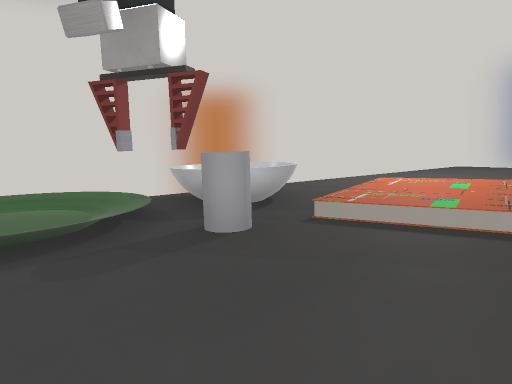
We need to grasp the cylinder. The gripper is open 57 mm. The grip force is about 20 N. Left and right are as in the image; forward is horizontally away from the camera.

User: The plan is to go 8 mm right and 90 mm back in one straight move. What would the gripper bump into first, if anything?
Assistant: Nothing
